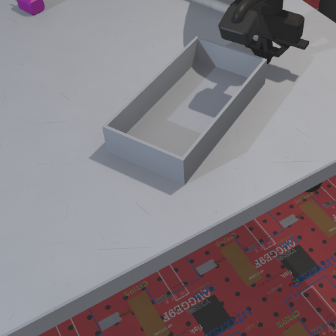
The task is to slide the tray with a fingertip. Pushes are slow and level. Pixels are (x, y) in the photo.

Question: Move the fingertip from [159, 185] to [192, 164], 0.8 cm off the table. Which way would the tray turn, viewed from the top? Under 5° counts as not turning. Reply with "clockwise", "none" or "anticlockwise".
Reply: anticlockwise
